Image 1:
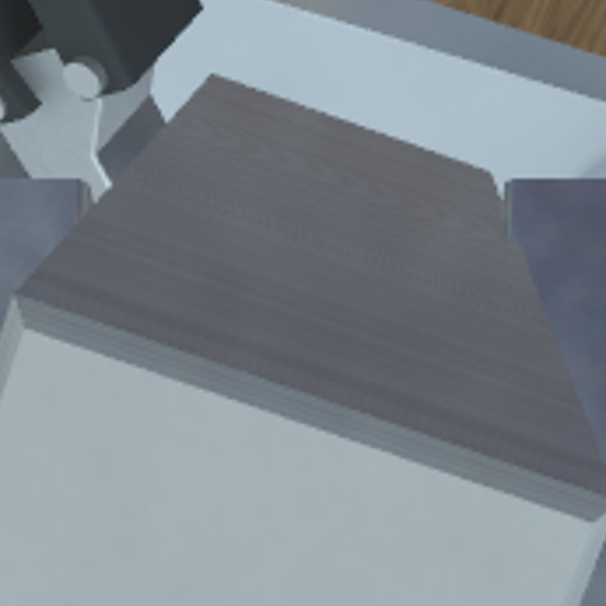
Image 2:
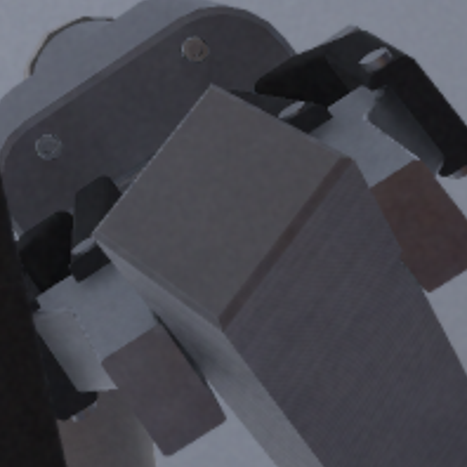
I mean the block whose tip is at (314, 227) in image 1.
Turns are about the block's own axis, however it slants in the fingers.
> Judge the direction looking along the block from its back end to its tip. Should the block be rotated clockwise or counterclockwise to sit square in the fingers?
Counterclockwise
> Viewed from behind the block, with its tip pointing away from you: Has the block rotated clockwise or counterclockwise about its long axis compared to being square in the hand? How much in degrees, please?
20 deg clockwise
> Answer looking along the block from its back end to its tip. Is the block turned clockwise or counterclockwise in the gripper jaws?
Clockwise
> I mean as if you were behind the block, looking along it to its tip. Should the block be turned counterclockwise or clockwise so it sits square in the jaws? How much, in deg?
20 deg counterclockwise
